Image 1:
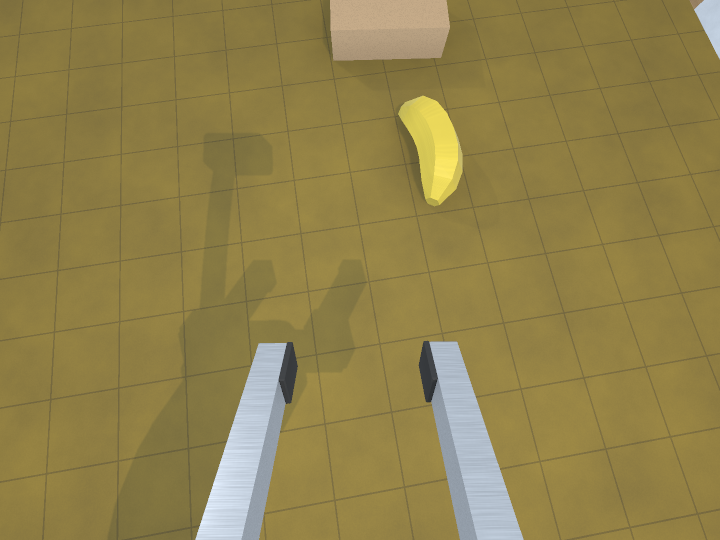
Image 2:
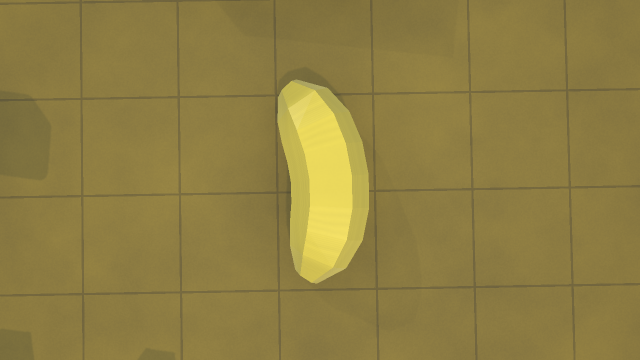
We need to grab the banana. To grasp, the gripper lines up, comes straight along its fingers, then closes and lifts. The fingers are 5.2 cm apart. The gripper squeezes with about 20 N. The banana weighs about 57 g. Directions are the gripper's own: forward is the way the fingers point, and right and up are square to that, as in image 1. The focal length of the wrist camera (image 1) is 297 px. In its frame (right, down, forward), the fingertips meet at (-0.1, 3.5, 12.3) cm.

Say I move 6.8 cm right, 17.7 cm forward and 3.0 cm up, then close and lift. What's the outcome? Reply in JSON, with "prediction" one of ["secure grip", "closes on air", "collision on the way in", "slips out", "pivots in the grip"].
{"prediction": "secure grip"}

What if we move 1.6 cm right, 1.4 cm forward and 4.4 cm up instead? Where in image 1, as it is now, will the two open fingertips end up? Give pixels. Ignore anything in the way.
(329, 245) and (472, 244)

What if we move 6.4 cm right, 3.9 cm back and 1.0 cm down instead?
(474, 470) and (630, 468)

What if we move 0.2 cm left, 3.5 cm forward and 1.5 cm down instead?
(306, 316) and (402, 315)

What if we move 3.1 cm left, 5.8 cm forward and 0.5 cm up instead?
(255, 263) and (348, 262)
